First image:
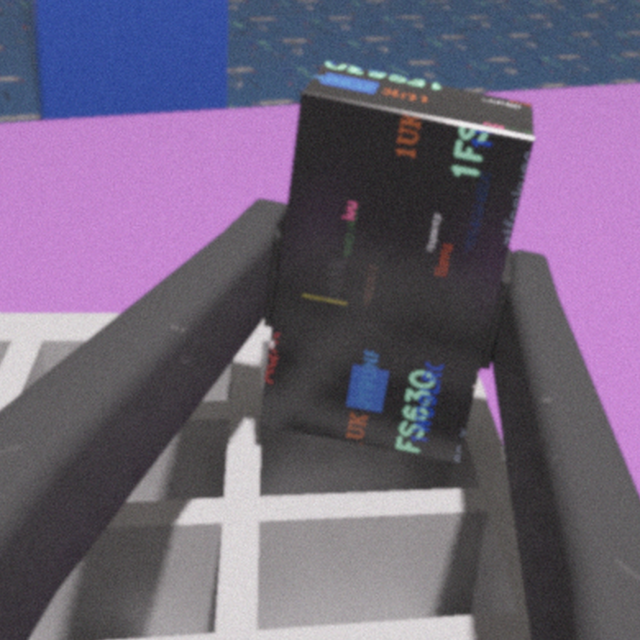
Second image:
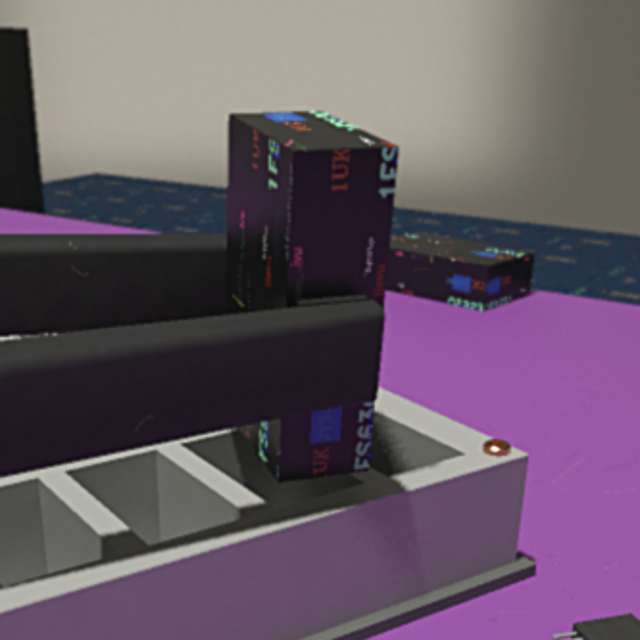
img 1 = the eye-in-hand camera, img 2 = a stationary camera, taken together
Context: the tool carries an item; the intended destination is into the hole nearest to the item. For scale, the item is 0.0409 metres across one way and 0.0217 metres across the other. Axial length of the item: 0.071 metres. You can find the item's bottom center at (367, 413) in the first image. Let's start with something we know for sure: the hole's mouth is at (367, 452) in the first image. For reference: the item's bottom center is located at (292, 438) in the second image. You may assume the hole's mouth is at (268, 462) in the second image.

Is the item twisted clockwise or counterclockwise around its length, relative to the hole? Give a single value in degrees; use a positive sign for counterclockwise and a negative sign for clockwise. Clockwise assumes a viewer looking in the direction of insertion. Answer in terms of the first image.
-14
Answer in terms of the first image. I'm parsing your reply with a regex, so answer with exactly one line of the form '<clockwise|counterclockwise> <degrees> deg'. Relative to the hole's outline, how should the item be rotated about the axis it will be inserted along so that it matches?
counterclockwise 14 deg
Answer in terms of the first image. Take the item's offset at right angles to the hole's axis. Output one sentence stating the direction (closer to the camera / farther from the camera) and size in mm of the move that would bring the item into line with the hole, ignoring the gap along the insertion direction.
Move it 6.7 mm closer to the camera.
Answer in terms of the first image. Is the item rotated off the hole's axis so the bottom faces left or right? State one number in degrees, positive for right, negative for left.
-4
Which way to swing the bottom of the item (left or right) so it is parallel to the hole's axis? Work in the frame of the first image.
right
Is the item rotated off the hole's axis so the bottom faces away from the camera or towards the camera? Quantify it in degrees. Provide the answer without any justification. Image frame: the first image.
0°
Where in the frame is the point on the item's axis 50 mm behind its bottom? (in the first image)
(405, 200)
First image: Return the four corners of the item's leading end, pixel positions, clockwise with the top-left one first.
(284, 367), (463, 401), (458, 464), (259, 425)
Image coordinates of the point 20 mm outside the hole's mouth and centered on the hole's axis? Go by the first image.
(374, 371)
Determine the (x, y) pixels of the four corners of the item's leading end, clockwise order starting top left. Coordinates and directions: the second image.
(223, 408), (304, 399), (368, 471), (277, 483)
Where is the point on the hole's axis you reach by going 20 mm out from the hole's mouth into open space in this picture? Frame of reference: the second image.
(268, 383)
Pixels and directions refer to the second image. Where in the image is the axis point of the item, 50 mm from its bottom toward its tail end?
(303, 229)
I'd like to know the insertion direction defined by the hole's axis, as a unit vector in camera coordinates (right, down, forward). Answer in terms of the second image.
[0.01, 0.89, 0.45]
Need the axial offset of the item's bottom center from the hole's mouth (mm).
4.8 mm
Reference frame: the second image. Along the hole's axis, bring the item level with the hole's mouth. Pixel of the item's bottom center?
(291, 456)
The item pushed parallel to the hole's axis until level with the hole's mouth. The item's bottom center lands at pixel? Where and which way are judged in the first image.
(365, 431)
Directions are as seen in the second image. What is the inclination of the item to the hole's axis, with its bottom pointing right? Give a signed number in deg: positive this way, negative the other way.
-2
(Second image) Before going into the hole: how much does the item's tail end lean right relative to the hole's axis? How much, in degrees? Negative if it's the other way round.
2
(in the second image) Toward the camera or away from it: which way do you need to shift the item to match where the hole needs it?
Toward
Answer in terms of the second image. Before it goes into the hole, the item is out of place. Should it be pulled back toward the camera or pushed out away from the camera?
Pulled back
